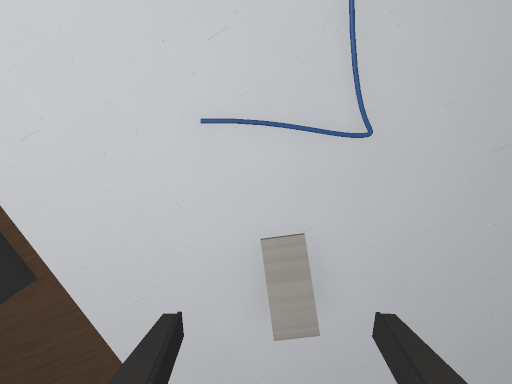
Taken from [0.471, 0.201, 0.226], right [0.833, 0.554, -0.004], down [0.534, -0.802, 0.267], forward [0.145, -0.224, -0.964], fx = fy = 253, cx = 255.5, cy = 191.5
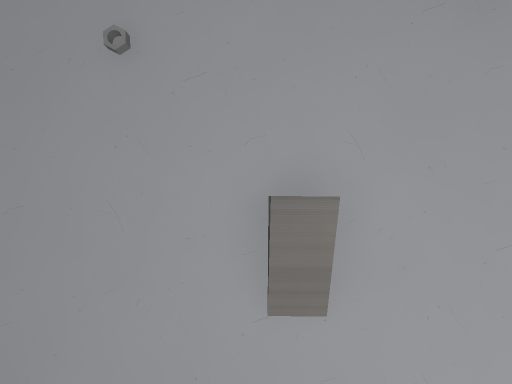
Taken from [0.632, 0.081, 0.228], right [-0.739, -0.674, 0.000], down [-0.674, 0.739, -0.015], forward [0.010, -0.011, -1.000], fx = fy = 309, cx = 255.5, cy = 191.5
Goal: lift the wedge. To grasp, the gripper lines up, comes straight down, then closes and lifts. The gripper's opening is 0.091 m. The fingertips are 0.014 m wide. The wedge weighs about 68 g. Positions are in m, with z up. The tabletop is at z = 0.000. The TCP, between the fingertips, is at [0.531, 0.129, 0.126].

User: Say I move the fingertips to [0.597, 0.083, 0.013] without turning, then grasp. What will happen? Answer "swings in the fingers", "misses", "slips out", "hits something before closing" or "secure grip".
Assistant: secure grip

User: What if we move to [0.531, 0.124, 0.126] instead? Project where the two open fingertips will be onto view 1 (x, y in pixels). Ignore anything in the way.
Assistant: [177, 331] and [366, 331]

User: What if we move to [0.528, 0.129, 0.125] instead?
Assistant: [178, 317] and [366, 317]

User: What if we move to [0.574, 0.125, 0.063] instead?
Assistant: [254, 288] and [376, 288]
